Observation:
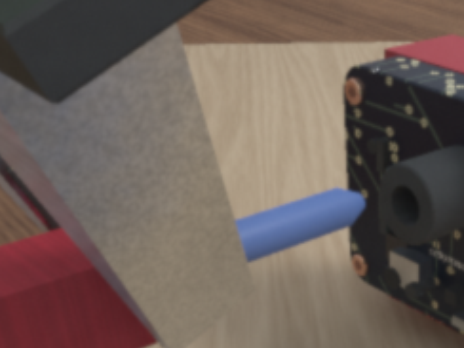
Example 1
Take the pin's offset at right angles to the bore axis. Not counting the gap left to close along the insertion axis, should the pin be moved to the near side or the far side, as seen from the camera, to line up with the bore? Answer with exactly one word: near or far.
near
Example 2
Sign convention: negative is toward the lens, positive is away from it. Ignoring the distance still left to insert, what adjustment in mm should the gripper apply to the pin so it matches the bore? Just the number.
-2.9
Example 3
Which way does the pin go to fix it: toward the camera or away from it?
Toward the camera, 2.9 mm.
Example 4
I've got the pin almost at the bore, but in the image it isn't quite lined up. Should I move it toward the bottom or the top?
bottom
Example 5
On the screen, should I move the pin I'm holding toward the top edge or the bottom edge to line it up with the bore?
bottom
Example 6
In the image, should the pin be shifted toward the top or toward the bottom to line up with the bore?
Toward the bottom
